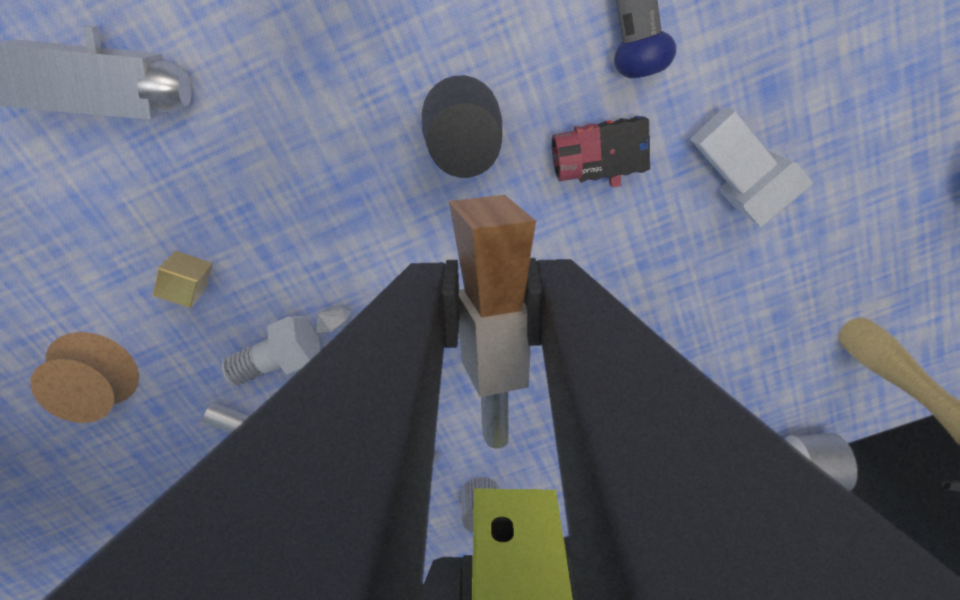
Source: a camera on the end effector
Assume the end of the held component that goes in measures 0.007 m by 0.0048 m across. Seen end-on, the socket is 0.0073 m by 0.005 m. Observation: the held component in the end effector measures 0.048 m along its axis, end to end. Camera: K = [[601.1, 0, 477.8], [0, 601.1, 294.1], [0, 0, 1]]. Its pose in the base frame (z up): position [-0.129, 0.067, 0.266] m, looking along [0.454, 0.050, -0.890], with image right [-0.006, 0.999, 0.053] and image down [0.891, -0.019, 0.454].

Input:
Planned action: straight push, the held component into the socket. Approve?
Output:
Not yet. Swing the held component's back end 2 degrees right, pivoting on its tip. Roll it 17 degrees clockwise, as seen from its back end. Shift the held component 1.9 mm right and 1.3 mm towards the camera. Then push it straight in.

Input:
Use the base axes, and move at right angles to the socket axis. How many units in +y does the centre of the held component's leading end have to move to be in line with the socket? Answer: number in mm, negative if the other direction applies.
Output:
1.8

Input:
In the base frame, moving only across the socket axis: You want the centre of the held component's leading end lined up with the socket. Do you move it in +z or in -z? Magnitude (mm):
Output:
+z, 1.5 mm

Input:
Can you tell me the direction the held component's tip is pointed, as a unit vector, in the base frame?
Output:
[1.00, 0.04, 0.02]

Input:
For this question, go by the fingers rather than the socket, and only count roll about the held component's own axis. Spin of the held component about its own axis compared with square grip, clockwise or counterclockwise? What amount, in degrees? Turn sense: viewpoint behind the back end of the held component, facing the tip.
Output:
Counterclockwise, 17 degrees

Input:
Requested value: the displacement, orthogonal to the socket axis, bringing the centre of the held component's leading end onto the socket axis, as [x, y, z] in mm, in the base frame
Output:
[0.0, 1.8, 1.5]

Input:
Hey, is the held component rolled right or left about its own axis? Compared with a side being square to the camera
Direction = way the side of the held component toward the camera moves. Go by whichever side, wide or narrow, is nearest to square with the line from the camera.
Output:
Right

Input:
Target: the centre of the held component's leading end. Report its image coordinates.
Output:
[495, 437]

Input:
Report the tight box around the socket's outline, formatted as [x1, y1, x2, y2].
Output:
[490, 516, 514, 542]

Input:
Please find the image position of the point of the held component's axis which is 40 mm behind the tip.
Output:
[491, 254]

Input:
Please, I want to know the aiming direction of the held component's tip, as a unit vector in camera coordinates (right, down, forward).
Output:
[0.03, 0.90, 0.44]

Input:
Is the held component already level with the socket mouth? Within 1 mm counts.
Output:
No

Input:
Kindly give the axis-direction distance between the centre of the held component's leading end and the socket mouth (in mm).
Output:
23.8 mm

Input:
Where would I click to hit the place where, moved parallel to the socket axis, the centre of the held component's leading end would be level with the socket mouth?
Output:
[493, 524]
